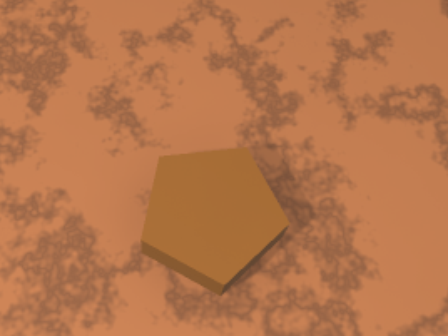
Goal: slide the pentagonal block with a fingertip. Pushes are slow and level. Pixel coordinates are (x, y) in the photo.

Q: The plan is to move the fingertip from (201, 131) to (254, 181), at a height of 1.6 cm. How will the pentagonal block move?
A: It slides, and turns clockwise by about 35° (seen from above).
